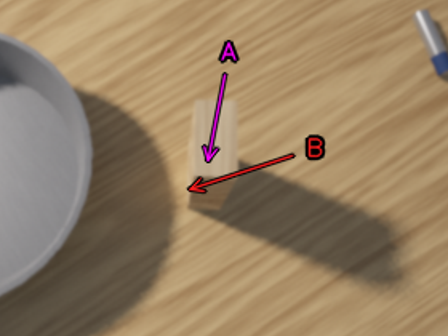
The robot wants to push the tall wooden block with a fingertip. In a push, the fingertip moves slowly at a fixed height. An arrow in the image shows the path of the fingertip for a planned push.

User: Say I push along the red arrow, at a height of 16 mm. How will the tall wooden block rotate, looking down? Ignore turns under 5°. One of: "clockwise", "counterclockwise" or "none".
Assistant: clockwise

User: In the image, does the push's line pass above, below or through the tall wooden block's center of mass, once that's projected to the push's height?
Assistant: Below it
